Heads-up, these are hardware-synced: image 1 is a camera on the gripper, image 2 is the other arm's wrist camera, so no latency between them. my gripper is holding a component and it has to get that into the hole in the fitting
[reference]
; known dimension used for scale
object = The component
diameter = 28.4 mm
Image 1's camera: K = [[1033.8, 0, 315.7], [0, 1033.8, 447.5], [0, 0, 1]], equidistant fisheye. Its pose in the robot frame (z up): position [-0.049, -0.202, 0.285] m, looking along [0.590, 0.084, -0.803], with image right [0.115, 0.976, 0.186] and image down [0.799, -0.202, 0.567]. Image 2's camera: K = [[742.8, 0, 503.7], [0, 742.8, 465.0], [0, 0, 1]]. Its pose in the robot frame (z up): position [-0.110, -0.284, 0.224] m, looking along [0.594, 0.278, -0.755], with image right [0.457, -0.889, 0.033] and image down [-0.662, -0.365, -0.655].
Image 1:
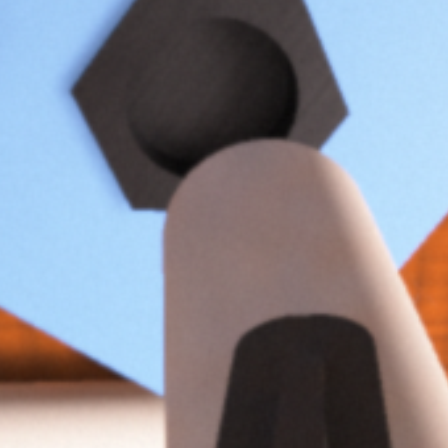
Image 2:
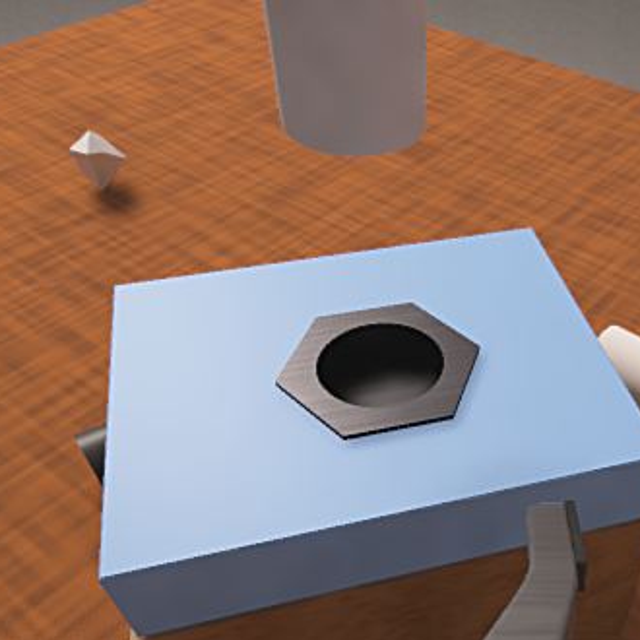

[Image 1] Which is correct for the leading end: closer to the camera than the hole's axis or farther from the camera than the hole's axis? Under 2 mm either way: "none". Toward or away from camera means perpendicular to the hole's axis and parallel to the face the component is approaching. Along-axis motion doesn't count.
farther
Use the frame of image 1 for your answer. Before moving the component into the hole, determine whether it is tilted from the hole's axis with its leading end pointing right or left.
right
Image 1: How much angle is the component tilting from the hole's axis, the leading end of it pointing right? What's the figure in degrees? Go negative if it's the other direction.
3
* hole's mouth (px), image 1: [212, 101]
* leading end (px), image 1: [266, 238]
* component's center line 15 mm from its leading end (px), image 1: [277, 287]
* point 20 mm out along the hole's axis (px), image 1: [223, 132]
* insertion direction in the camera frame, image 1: [-0.19, -0.57, 0.80]
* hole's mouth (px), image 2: [380, 363]
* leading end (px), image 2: [354, 120]
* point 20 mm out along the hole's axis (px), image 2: [372, 299]
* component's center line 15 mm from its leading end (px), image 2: [348, 39]
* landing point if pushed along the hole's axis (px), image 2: [382, 356]
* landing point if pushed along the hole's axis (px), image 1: [220, 112]
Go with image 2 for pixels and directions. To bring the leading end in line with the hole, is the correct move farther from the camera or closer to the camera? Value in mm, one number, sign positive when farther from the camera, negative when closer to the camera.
-3
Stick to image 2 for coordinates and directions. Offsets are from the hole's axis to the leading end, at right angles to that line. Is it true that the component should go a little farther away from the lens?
No
